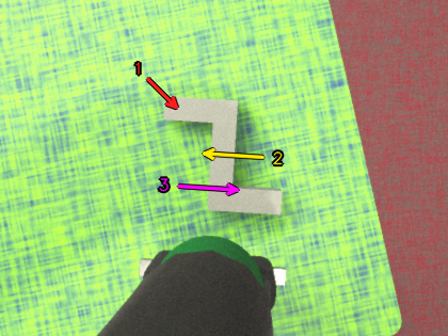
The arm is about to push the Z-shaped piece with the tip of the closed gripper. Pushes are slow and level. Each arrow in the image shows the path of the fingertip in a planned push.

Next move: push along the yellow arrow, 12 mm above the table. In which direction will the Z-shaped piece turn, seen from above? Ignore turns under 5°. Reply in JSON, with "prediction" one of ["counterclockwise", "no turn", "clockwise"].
{"prediction": "no turn"}
